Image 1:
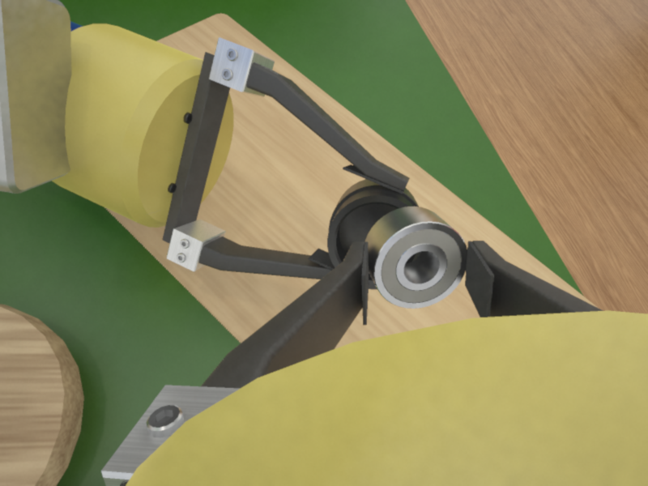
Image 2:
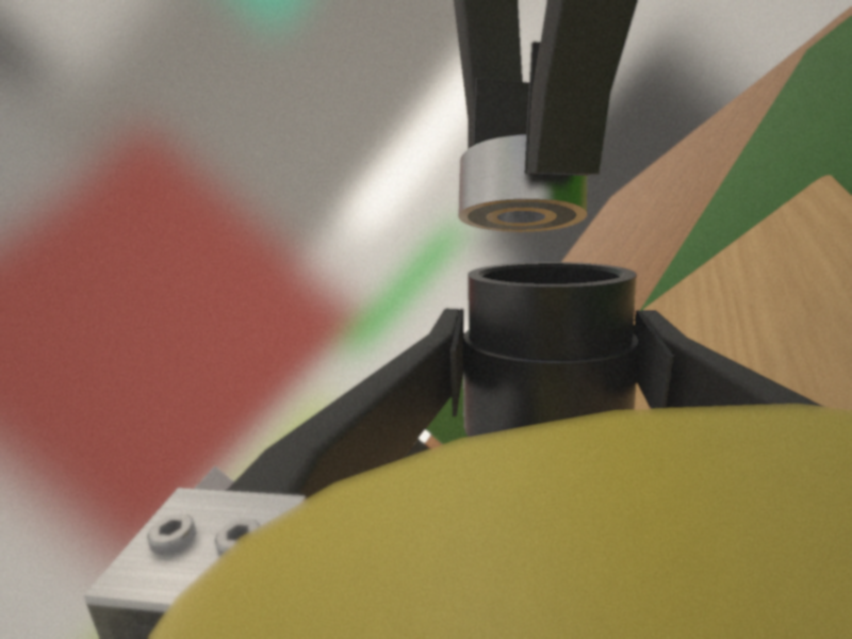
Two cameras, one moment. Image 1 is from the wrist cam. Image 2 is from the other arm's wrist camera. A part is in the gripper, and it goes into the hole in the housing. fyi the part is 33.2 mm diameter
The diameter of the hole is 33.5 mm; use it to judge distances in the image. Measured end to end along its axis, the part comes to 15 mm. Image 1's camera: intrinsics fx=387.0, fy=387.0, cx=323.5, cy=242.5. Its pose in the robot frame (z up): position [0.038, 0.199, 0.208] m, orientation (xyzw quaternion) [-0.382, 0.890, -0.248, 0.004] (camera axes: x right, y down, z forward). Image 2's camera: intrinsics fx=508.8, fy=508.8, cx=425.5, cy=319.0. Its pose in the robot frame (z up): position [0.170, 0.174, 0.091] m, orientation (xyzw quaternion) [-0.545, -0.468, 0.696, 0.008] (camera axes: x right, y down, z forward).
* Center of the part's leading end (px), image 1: [406, 248]
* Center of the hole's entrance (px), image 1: [376, 244]
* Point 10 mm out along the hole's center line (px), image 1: [376, 251]
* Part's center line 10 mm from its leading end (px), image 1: [416, 260]
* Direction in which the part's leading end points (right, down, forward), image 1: [-0.14, -0.41, 0.90]
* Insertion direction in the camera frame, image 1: [0.13, -0.29, 0.95]
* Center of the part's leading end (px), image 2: [520, 217]
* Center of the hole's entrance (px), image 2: [548, 272]
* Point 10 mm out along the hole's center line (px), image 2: [549, 231]
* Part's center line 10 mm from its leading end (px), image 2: [521, 180]
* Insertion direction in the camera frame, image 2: [0.03, 0.97, 0.23]
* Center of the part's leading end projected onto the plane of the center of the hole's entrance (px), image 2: [520, 267]
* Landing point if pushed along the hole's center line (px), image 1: [404, 238]

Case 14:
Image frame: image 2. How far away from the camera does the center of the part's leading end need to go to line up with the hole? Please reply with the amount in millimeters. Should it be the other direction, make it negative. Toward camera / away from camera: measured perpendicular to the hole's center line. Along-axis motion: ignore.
-9.1

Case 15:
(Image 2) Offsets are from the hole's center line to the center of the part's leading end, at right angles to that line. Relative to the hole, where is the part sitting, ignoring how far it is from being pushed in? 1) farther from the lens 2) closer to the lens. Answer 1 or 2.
1

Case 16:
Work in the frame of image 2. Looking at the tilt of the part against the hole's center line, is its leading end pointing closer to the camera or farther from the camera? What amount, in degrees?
17 degrees closer

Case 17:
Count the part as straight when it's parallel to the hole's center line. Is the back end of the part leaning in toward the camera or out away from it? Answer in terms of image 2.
away

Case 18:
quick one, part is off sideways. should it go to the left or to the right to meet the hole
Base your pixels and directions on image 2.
to the right

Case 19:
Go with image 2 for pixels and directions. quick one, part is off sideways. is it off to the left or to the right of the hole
to the left
